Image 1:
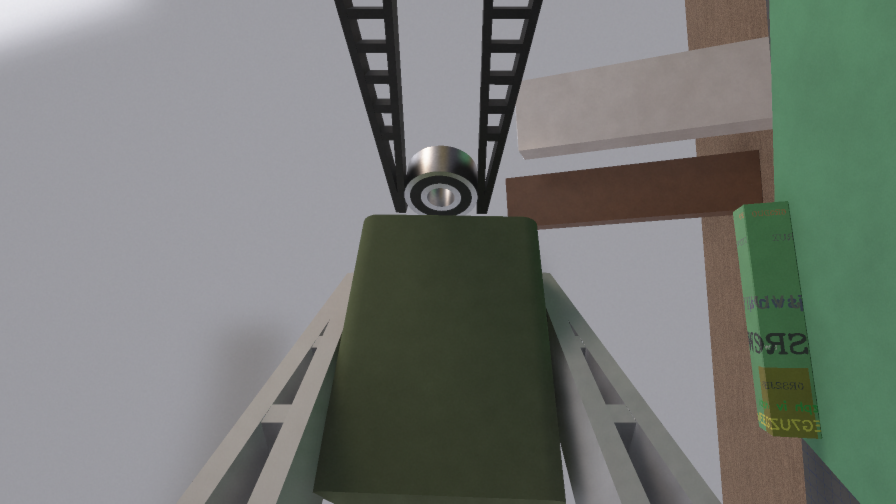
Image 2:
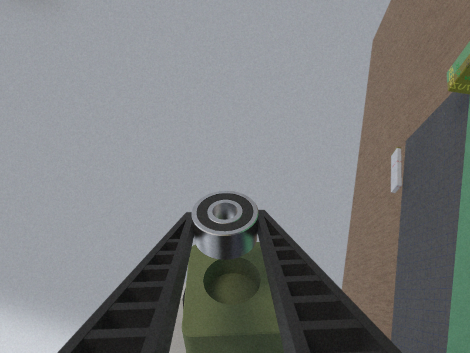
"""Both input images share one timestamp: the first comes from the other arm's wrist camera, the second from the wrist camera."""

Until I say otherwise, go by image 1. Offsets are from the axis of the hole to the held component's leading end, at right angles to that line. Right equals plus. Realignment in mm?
1.6 mm
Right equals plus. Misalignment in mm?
-1.6 mm
